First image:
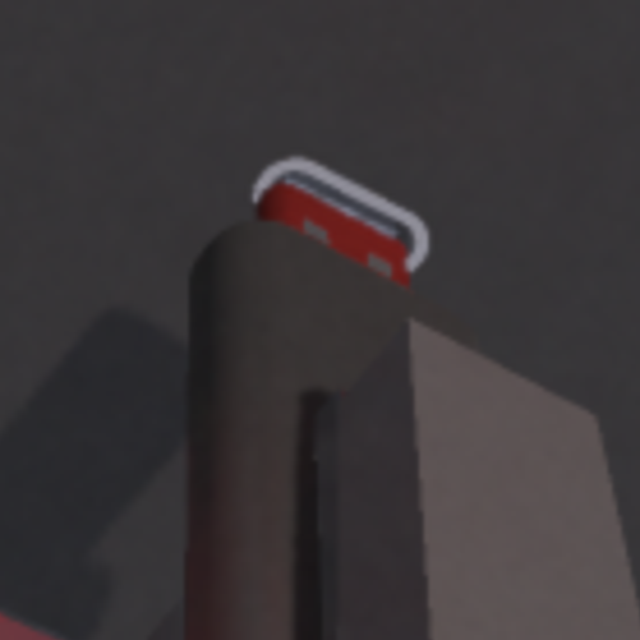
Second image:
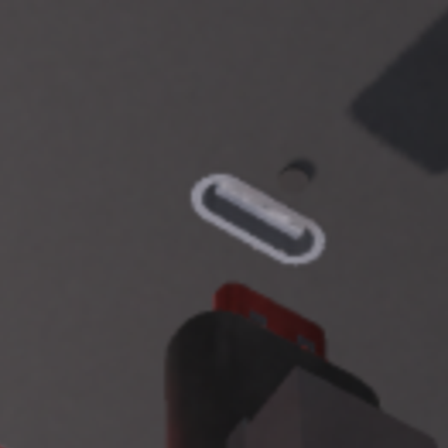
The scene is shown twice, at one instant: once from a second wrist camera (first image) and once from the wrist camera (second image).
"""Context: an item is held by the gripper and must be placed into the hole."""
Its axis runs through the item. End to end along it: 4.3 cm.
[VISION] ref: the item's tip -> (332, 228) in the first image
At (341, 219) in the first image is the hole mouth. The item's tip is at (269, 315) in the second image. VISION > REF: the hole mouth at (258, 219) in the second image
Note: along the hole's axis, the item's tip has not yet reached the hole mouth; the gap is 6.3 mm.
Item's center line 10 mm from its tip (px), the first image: (336, 349)
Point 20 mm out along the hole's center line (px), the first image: (393, 428)
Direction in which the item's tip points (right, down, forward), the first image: [0.02, -0.66, 0.75]
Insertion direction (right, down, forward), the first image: [-0.07, -0.58, 0.81]
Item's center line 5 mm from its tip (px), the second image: (272, 359)
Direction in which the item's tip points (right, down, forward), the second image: [0.02, -0.66, 0.75]
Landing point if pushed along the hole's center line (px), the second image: (275, 256)
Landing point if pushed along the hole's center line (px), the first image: (317, 167)
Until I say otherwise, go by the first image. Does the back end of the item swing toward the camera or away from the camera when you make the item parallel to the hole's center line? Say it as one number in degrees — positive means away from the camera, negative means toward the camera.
-4
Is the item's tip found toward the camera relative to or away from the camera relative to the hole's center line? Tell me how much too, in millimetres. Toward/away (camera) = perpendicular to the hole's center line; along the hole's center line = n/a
3.2 mm toward
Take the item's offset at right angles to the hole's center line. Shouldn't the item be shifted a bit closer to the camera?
No
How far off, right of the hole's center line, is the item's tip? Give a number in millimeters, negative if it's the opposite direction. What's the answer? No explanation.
-0.6
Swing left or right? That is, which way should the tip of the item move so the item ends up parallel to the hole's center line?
Left
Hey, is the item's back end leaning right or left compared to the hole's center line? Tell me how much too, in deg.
6 deg left
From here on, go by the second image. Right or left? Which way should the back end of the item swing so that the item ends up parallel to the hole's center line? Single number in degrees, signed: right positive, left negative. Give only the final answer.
-5
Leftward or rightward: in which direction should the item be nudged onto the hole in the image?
Leftward
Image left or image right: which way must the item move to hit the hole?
Image left
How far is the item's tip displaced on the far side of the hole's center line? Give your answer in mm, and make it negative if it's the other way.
2.9
